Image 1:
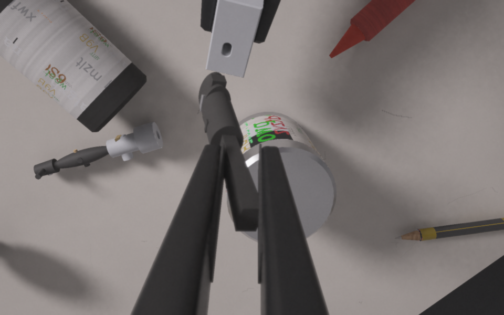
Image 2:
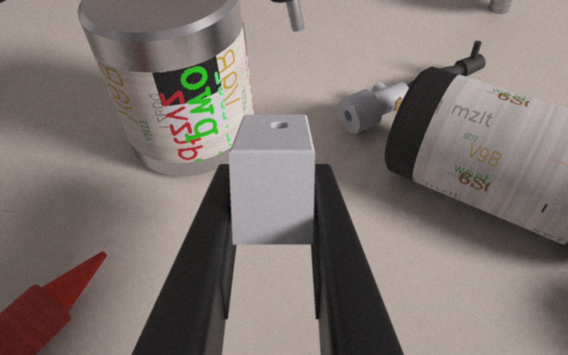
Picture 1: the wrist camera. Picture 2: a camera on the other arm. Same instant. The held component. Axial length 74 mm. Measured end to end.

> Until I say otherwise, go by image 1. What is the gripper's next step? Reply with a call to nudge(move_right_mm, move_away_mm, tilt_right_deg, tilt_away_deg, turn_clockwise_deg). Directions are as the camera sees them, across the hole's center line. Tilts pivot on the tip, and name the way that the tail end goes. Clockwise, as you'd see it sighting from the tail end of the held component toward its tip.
nudge(4.6, -0.4, -14, 14, -2)

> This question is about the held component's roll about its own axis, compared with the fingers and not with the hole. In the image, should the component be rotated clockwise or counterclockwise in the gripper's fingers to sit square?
counterclockwise

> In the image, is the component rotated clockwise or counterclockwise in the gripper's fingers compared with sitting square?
clockwise

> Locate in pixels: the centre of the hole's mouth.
(226, 49)

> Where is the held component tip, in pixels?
(209, 82)

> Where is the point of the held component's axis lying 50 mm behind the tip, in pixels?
(232, 161)

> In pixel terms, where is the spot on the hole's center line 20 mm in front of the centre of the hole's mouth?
(221, 78)

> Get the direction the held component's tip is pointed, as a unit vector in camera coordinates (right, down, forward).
[-0.22, -0.61, 0.76]

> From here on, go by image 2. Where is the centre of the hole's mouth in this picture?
(279, 125)

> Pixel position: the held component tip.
(298, 27)

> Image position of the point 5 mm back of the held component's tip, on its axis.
(293, 6)

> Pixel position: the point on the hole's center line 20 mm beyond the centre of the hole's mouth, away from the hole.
(279, 43)

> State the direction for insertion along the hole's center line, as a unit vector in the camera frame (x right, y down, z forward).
[0.00, 0.94, 0.34]

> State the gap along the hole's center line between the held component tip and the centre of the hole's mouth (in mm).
23.6 mm

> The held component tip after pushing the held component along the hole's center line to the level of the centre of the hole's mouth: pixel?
(297, 124)

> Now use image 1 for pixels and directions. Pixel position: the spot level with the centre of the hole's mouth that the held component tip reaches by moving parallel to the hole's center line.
(216, 48)

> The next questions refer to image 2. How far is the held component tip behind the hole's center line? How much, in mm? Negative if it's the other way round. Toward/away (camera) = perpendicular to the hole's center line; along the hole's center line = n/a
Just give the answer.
0.5

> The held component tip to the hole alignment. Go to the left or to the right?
left

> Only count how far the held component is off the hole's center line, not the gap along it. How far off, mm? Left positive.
-4.6 mm
